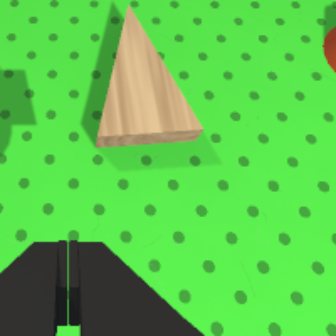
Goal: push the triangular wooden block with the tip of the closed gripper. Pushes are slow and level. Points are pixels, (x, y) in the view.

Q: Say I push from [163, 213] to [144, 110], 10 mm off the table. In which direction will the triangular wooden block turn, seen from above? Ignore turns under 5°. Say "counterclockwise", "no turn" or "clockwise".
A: no turn
